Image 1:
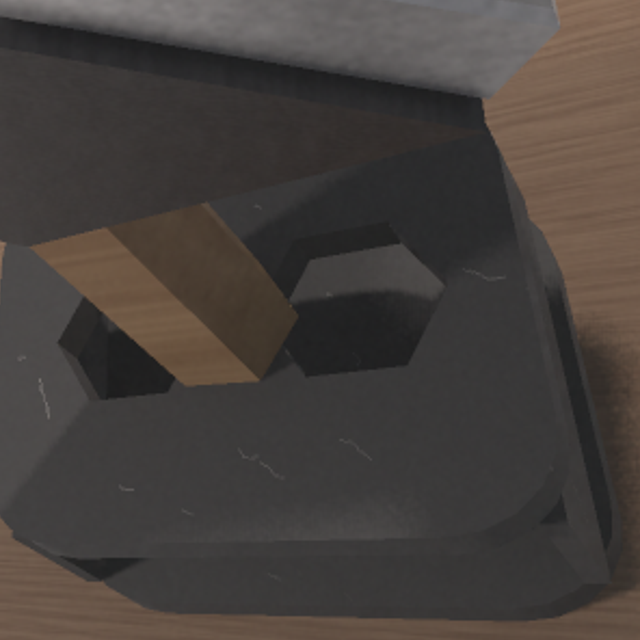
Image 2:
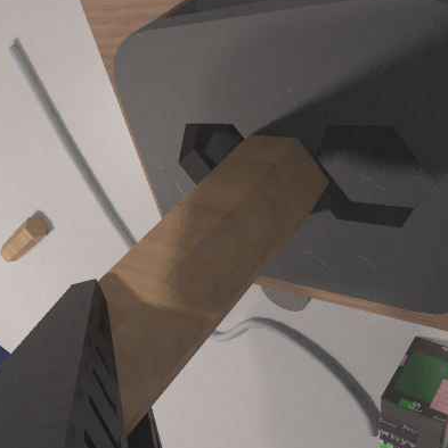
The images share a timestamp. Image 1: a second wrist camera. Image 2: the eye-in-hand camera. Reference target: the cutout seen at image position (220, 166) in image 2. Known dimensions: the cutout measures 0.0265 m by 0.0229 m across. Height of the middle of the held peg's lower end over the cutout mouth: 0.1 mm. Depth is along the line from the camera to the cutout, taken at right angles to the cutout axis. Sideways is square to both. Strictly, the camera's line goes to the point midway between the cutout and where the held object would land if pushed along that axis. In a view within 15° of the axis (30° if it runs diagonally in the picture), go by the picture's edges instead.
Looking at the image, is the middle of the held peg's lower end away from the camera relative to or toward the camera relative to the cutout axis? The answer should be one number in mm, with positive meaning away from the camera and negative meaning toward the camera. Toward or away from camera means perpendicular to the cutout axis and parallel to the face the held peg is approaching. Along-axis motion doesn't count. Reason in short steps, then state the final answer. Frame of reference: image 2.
Image 2: tip at [279, 175], cutout at [220, 166]
Image 1: tip at [222, 323], cutout at [128, 331]
Let g be the gap along the axis, d the offset away from image 2's camera, and s the offset to the right in image 2
s ≈ 11.3 mm
In image 2 it looks -7.6 mm out along the axis: 0.74 g + 0.67 d - 0.04 s = -7.6
In image 1 it looks -10.6 mm across the axis (down is positive): 1.0 d + 0.03 s = -10.6
Solving: g = 0.2 mm, d = -10.9 mm
Answer: -10.9

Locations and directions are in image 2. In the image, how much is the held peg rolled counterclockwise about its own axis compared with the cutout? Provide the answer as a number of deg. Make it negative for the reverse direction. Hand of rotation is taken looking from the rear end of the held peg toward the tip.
-3
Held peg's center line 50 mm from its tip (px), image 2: [140, 326]
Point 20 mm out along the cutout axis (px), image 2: [171, 213]
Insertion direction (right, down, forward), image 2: [0.64, -0.61, 0.47]
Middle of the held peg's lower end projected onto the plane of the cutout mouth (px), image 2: [280, 175]
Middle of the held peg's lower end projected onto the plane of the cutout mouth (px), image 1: [223, 324]
